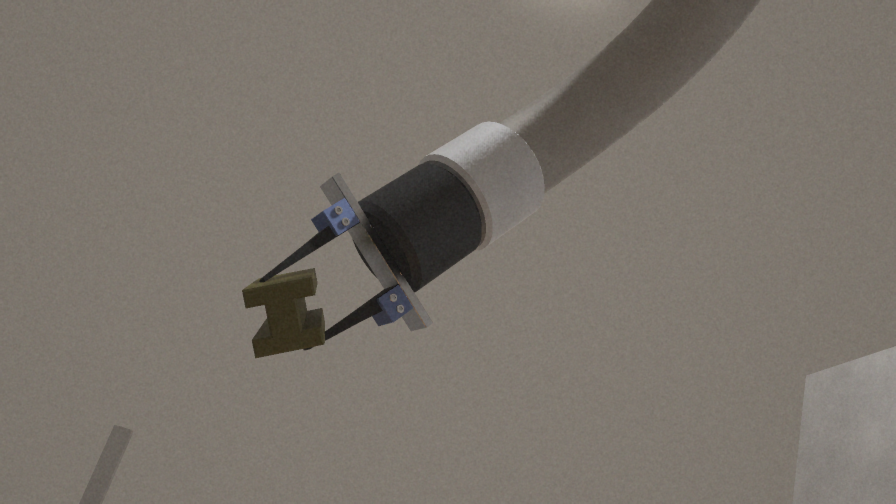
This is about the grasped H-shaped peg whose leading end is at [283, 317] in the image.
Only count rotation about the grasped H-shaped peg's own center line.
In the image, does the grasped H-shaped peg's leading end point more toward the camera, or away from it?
Toward
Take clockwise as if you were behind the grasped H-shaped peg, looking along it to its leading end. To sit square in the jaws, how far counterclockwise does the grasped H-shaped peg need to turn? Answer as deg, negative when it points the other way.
-21
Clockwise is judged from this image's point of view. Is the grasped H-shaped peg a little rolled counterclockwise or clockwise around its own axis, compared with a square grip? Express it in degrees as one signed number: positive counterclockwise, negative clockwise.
-21
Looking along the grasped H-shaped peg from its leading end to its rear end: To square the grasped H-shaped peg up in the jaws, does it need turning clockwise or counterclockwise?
Counterclockwise
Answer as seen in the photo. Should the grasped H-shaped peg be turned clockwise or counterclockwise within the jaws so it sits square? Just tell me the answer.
Counterclockwise
